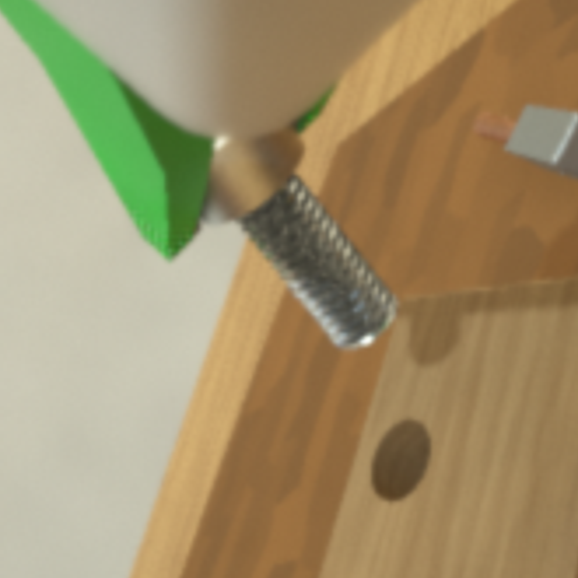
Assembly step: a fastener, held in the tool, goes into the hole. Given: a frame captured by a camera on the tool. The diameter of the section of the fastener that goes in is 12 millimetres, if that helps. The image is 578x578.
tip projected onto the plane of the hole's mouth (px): [444, 366]

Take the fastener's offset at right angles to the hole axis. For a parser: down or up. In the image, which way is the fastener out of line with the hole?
up

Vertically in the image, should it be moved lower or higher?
Lower
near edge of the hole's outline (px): [424, 475]
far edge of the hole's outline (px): [377, 445]
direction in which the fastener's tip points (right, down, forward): [0.62, 0.73, 0.29]
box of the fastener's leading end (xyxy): [335, 295, 399, 350]
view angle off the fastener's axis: 60.1°
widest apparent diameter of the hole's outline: 86 px
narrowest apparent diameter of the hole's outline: 54 px

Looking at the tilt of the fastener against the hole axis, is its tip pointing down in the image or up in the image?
down

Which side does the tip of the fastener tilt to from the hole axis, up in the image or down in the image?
down
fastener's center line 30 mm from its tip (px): [251, 179]

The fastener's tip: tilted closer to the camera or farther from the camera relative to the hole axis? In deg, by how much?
farther, 0.7°
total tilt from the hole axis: 19.1°
